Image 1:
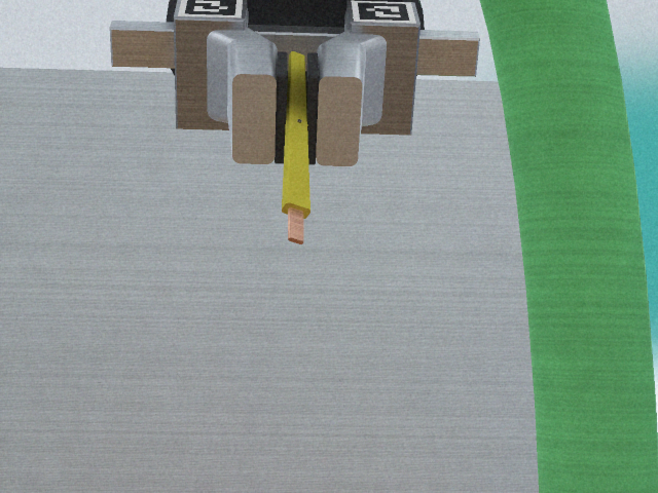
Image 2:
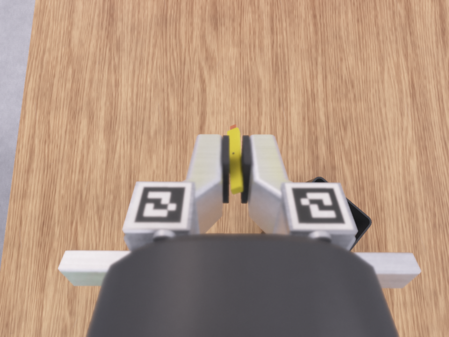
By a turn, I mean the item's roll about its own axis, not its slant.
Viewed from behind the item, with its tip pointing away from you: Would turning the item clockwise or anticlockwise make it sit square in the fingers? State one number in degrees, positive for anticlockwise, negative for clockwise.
-23

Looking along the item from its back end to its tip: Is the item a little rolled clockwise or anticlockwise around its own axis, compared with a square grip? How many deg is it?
Anticlockwise, 23 degrees

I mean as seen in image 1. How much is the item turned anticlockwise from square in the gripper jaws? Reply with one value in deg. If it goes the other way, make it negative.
-23
